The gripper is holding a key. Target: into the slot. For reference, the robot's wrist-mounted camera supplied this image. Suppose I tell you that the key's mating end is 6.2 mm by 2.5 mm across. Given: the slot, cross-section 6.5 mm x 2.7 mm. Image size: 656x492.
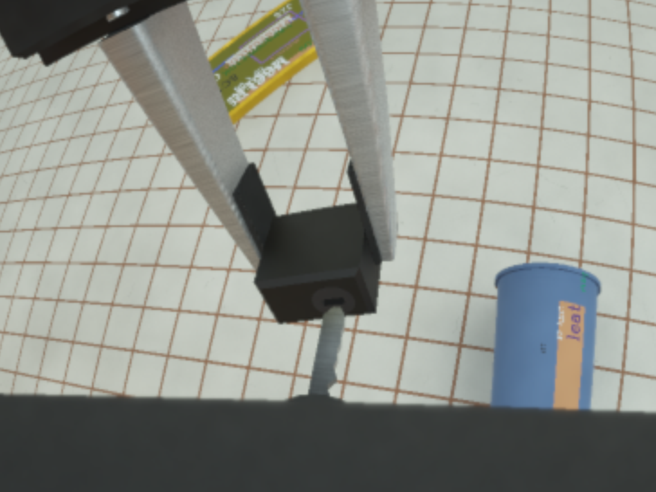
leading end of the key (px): [337, 310]
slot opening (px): [333, 301]
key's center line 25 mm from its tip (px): [322, 391]
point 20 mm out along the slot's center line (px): [324, 360]
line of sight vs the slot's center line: 50°
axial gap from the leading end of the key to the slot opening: 7.7 mm
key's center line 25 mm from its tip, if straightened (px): [325, 391]
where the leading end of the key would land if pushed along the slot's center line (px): [340, 288]
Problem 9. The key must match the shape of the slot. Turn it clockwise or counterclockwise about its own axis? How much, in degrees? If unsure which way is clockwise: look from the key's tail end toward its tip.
Hard to tell from this view: somewhere between 9° counterclockwise and 39° counterclockwise. I'd look again from closer, or from another side.
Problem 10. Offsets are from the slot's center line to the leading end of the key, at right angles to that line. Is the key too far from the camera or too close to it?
Too close to the camera, by 5.9 mm.
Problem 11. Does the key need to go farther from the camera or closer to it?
Farther from the camera, by 5.9 mm.
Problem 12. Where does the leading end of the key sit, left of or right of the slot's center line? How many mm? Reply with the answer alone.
right, 1.3 mm
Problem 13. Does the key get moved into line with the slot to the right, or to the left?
left
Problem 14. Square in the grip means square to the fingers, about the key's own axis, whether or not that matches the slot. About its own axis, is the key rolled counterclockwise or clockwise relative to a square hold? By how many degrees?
Unclear from this view: probably between 29° clockwise and 1° counterclockwise. A closer look or another angle would help.
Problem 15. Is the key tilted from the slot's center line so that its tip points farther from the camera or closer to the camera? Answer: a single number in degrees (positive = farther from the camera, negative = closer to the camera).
-1
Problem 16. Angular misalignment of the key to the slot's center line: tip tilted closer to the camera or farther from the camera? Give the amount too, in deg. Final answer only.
closer, 1°
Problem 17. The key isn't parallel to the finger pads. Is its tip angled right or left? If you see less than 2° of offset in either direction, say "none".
right
